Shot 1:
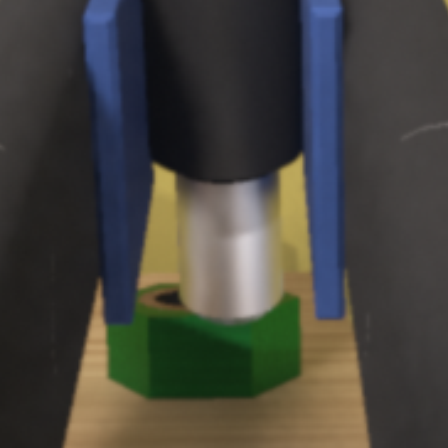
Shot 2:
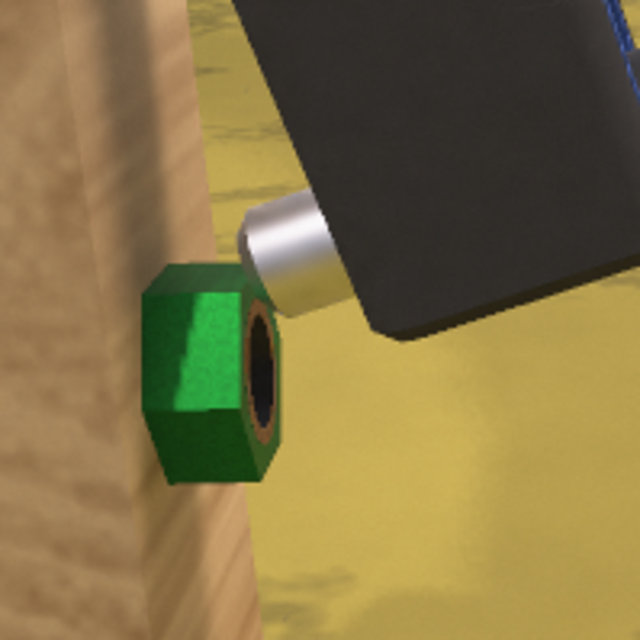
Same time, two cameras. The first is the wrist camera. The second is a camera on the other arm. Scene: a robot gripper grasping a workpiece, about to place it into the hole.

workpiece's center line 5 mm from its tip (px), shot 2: (318, 247)
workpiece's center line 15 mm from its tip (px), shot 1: (226, 136)
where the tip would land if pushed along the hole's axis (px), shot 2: (241, 269)
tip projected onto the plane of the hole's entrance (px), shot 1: (232, 318)
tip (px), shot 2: (254, 269)
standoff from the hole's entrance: 1.0 mm

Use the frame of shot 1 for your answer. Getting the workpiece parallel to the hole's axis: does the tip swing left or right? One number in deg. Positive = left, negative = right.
+1
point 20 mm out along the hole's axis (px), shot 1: (200, 70)
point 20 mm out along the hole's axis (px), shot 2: (524, 365)
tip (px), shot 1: (231, 306)
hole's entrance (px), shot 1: (203, 297)
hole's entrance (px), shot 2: (261, 371)

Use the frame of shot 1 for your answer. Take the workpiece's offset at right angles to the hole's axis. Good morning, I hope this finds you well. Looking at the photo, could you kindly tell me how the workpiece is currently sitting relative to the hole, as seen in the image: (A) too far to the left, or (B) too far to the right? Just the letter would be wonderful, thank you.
B

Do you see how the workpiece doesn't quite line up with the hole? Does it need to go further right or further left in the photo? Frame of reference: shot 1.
It needs to go further left.

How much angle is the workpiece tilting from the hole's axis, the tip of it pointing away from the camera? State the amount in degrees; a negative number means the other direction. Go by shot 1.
+17

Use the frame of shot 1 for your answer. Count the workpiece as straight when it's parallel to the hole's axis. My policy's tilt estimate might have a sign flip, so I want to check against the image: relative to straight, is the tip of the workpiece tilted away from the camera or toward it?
The tip is tilted away from the camera.
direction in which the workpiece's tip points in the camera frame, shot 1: [0.03, 0.96, 0.27]

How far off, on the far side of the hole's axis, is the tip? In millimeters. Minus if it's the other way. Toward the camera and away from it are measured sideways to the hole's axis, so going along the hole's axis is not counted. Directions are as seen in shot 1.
-8.8

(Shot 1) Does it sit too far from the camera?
No.
